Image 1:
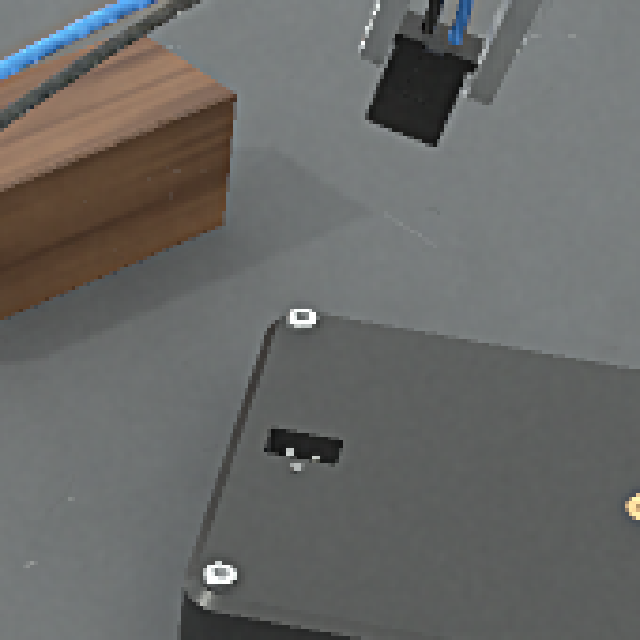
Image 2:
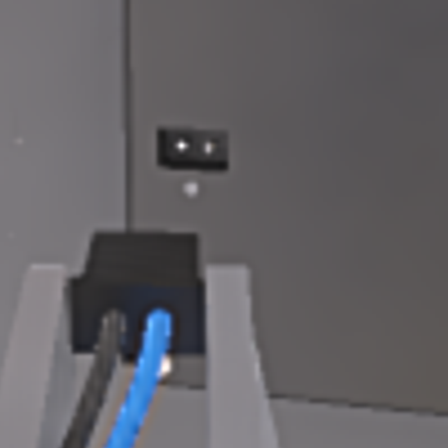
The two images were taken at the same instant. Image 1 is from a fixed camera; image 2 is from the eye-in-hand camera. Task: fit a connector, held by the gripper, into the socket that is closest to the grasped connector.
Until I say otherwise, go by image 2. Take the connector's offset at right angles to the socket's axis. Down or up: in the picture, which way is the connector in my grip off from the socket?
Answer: up
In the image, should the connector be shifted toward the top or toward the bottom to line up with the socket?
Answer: Toward the bottom
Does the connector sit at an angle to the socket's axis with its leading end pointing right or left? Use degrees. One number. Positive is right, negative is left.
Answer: -13
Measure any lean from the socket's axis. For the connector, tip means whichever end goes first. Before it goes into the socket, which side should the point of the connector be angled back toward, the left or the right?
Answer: It should be angled back toward the right.
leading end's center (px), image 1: (403, 123)
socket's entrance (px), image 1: (303, 446)
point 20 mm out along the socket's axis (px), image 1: (316, 340)
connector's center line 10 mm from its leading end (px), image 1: (426, 69)
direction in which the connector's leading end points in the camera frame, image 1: [-0.27, 0.72, 0.64]
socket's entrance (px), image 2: (192, 149)
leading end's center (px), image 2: (145, 259)
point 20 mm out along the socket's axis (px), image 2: (159, 185)
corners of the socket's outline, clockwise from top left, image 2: (156, 126), (228, 130), (228, 173), (156, 168)
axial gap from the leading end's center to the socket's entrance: 58.4 mm
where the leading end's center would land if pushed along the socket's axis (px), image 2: (246, 130)
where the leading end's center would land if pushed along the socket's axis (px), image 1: (361, 442)
